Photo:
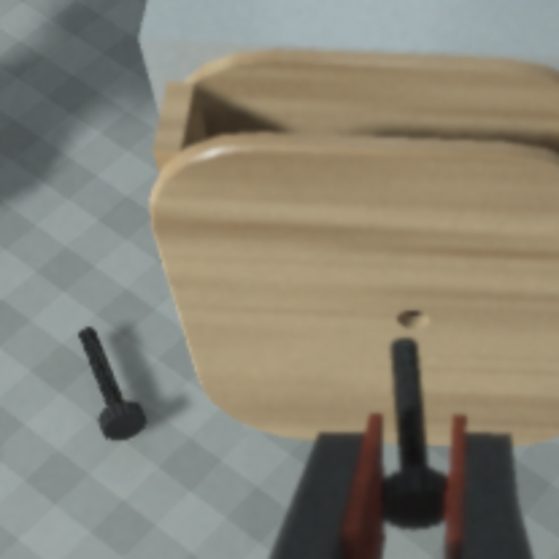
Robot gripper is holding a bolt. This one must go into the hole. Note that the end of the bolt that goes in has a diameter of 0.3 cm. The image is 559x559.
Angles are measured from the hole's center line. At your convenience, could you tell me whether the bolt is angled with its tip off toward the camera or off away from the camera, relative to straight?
Away

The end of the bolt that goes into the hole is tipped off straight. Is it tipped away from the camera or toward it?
away

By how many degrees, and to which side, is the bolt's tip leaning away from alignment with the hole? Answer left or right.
7 degrees, left

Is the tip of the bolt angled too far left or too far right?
Too far left

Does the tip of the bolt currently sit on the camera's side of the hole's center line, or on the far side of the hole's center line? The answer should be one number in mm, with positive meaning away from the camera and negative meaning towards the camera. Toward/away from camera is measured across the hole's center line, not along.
-22

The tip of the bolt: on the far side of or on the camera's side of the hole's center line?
Camera's side
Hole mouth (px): (412, 319)
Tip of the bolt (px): (404, 345)
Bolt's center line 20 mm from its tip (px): (417, 507)
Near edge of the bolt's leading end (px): (404, 335)
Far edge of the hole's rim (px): (412, 328)
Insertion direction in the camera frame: [0.02, -0.86, 0.51]
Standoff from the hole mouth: 19 mm
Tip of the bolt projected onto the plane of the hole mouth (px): (415, 204)
